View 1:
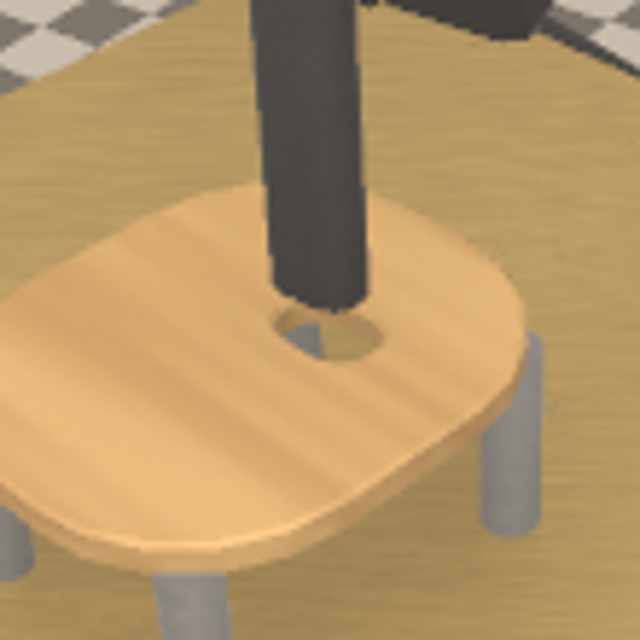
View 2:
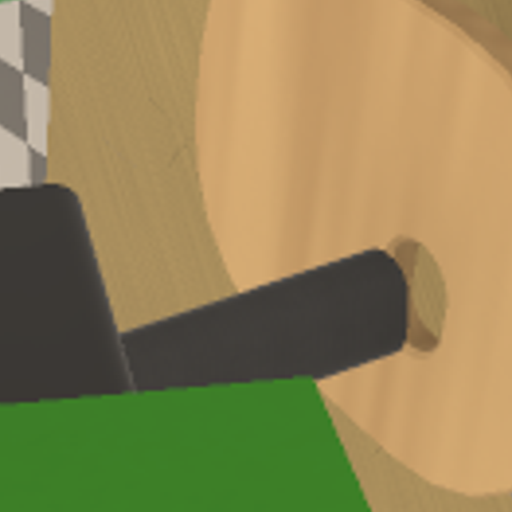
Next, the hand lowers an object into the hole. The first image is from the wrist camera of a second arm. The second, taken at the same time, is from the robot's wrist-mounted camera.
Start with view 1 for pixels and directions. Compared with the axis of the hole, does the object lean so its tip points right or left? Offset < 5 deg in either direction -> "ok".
ok
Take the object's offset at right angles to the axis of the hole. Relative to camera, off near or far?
Far
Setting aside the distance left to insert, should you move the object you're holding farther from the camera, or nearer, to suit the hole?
Nearer
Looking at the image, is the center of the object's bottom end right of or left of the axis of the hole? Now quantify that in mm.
0 mm
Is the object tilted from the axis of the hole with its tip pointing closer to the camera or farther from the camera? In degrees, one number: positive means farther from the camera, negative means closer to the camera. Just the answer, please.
0
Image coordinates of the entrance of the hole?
(328, 325)
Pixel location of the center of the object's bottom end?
(320, 287)
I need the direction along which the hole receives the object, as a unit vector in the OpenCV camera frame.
[0.02, 0.78, 0.62]
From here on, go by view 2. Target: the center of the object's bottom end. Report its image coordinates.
(385, 300)
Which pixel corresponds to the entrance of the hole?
(411, 298)
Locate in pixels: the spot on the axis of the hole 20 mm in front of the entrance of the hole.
(174, 380)
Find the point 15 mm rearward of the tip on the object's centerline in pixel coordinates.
(206, 362)
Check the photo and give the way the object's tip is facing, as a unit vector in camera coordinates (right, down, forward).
[0.91, -0.27, 0.31]
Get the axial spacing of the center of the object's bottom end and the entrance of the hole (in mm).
3 mm
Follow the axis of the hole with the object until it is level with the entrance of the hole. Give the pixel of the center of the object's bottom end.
(418, 288)
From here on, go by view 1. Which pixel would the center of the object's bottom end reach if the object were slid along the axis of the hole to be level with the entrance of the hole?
(322, 316)
